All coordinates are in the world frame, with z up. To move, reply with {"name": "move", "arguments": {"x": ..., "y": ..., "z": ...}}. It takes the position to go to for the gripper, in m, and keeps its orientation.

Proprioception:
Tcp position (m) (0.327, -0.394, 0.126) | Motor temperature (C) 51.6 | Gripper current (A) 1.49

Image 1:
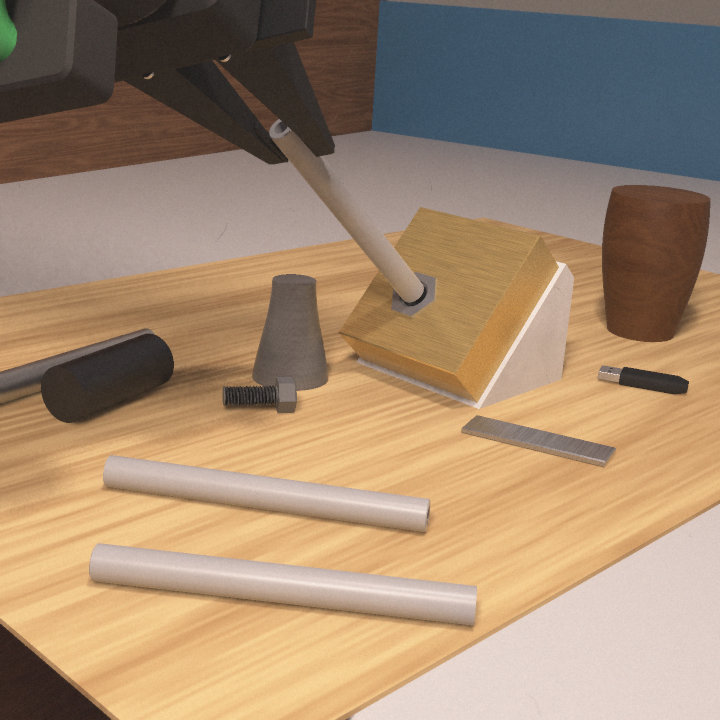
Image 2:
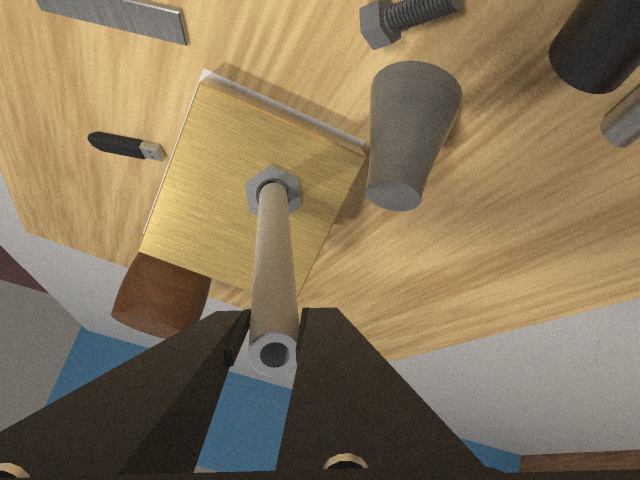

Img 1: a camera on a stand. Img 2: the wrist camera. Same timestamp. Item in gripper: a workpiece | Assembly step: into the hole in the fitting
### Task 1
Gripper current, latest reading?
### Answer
1.49 A
